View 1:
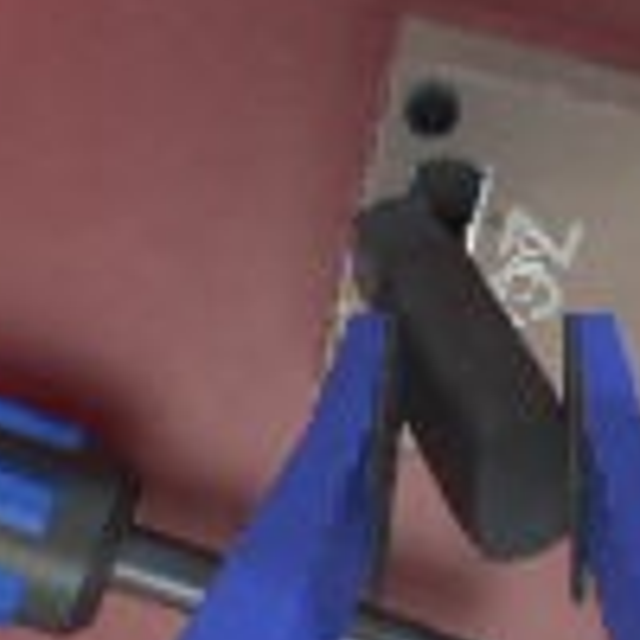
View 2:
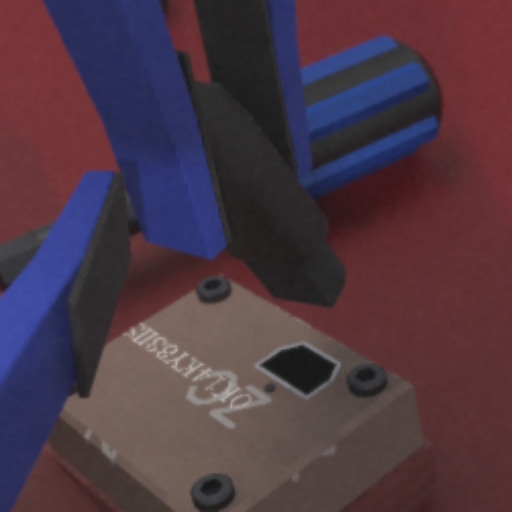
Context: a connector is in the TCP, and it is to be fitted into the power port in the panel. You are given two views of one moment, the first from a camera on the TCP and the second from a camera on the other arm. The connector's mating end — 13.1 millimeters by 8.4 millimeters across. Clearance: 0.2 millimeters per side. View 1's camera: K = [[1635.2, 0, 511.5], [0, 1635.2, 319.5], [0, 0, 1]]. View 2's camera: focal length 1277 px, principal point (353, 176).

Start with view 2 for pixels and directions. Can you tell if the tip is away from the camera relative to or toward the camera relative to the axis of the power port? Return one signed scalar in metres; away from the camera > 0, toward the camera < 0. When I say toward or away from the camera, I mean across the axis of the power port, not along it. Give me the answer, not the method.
0.003
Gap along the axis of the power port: 0.015 m
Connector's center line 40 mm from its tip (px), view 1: (502, 452)
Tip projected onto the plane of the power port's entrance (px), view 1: (394, 193)
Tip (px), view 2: (314, 284)

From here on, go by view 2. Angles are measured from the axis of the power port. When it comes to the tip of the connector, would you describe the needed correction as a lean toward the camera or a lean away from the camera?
Toward

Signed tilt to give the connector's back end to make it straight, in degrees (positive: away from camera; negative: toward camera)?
+11°
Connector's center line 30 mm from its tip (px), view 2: (228, 174)
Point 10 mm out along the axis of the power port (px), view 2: (290, 322)
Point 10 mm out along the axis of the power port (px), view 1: (436, 243)
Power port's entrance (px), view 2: (301, 367)

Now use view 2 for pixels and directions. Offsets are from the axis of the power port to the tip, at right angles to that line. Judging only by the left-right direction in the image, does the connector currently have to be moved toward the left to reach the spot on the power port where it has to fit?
Yes
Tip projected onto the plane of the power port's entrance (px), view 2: (328, 351)

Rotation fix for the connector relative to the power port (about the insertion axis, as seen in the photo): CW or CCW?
CW

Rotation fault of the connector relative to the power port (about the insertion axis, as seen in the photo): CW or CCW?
CCW
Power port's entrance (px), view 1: (440, 208)
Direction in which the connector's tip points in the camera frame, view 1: [-0.35, -0.55, 0.76]
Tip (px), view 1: (386, 244)

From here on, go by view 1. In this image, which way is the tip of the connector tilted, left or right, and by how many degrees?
Left, 21 degrees

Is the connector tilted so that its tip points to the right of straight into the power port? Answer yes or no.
no
